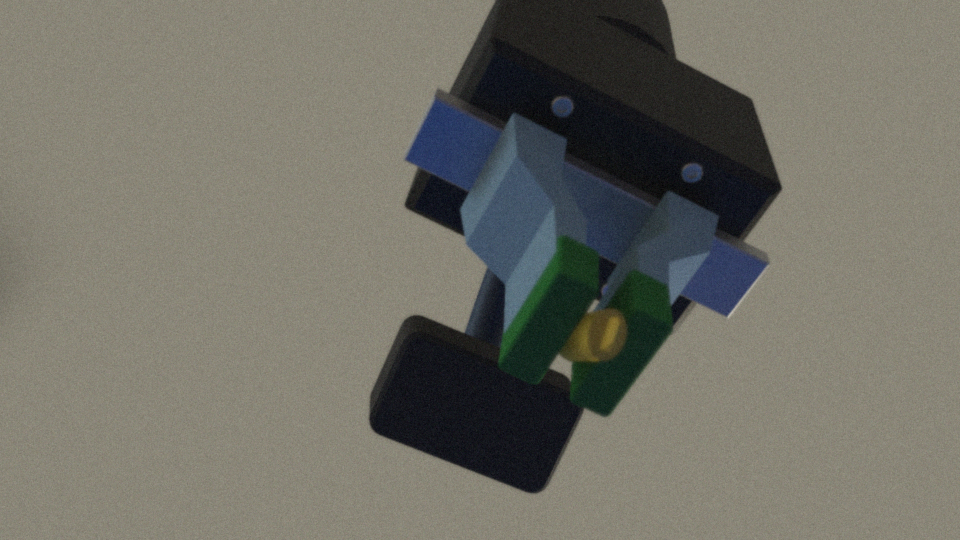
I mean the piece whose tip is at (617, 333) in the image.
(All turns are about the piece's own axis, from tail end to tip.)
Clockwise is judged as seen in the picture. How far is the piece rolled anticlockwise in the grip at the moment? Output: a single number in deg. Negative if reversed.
5
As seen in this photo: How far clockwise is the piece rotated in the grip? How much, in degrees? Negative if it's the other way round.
-5
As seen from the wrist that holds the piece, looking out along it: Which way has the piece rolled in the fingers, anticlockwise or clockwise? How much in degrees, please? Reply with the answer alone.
Clockwise, 5°
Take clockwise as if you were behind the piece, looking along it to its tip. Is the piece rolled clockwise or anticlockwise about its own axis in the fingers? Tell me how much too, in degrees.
Clockwise, 5°
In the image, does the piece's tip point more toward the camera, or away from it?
Toward
